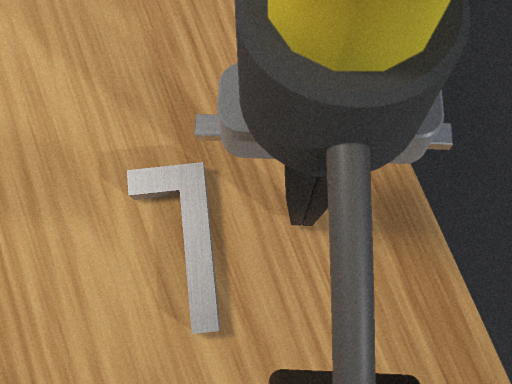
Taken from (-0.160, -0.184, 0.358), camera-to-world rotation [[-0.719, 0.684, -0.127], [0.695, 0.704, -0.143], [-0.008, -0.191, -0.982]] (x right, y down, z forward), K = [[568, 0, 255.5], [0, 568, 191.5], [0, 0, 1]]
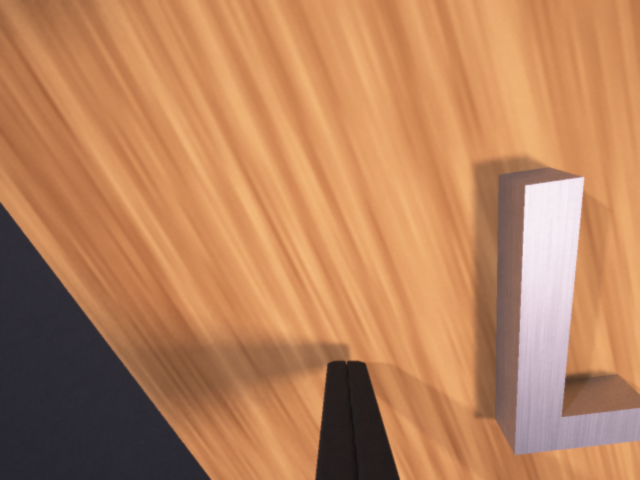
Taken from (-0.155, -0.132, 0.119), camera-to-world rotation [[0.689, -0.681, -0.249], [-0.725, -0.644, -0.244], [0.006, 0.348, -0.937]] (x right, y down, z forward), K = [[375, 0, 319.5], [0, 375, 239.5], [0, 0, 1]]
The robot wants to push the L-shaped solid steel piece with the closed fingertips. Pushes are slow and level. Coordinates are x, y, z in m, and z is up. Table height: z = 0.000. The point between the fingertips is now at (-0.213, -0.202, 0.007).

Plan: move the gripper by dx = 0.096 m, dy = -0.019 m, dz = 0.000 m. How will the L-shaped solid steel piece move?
It slides, and turns clockwise by about 30° (seen from above).

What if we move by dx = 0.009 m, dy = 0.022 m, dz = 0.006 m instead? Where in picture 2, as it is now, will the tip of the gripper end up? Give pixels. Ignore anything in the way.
(318, 323)

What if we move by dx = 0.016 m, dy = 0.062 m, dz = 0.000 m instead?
(241, 222)
